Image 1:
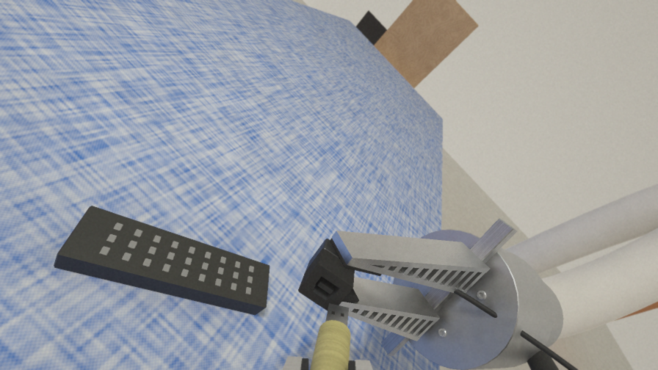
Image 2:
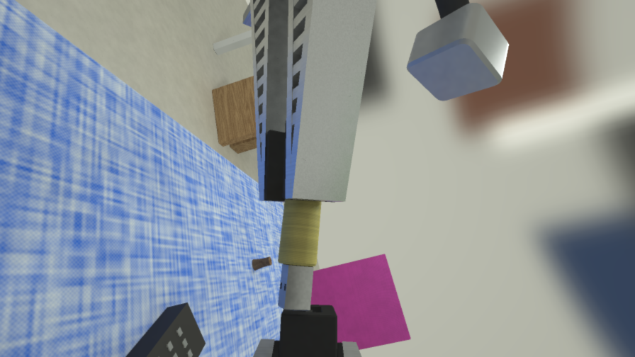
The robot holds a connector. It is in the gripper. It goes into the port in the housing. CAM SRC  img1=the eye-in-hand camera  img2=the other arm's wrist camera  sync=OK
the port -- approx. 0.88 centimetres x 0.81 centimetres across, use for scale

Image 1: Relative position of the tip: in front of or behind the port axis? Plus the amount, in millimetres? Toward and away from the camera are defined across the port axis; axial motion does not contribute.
behind, 8.2 mm

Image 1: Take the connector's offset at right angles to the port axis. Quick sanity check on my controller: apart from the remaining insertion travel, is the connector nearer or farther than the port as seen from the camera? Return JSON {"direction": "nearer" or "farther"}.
{"direction": "farther"}

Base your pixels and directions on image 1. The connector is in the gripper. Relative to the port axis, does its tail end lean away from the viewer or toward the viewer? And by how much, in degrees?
toward, 4°

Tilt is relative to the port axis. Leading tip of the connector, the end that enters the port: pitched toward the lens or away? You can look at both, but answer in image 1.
Away

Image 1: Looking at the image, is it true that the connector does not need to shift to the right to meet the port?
Yes

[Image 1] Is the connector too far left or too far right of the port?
right

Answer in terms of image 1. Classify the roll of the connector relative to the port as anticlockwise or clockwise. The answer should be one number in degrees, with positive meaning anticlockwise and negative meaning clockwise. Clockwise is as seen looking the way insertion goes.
+25

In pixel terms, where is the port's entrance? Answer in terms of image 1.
[325, 289]

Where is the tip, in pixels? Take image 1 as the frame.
[337, 313]

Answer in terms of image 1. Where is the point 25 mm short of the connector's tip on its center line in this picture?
[330, 361]

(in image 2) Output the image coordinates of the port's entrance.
[309, 309]

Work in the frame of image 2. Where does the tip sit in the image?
[292, 308]

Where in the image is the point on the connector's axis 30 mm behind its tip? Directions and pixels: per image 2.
[302, 205]

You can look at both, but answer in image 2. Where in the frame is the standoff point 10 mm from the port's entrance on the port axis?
[310, 276]

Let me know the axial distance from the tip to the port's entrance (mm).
1.8 mm

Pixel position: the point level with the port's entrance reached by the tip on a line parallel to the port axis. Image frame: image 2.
[292, 315]

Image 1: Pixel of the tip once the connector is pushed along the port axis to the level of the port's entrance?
[338, 310]

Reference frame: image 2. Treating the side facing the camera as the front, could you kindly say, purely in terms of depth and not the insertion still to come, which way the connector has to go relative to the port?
Toward the back

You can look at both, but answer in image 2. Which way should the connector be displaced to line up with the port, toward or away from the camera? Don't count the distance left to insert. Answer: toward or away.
away
